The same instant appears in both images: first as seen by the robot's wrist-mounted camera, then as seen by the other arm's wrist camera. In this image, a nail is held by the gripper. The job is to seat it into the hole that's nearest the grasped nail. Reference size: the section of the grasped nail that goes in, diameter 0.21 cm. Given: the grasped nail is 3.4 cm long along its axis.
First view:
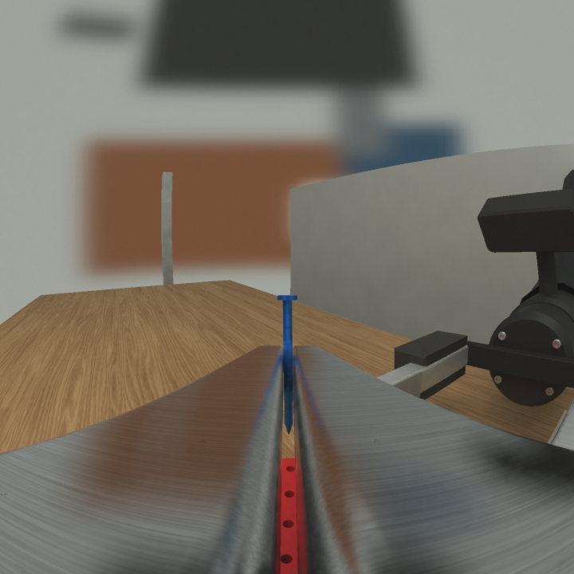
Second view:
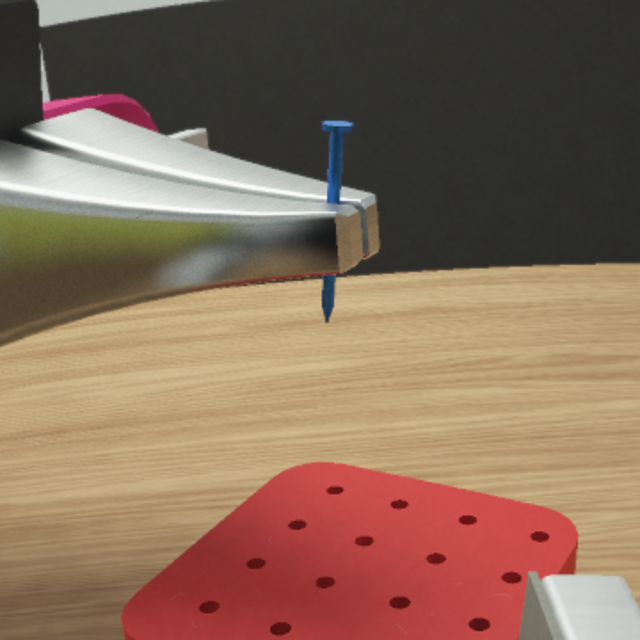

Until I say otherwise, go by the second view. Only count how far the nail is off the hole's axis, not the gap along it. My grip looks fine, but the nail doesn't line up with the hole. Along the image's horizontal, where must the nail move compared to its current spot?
To the right of it.
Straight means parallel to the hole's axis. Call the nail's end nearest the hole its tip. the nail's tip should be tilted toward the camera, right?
yes
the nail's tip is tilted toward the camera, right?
no
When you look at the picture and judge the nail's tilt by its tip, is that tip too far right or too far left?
The tip is too far left.
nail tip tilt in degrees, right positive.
-7
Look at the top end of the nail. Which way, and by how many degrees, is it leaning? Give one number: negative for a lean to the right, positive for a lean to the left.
-7°
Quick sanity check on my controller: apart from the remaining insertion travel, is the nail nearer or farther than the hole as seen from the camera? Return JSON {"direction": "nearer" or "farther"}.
{"direction": "farther"}
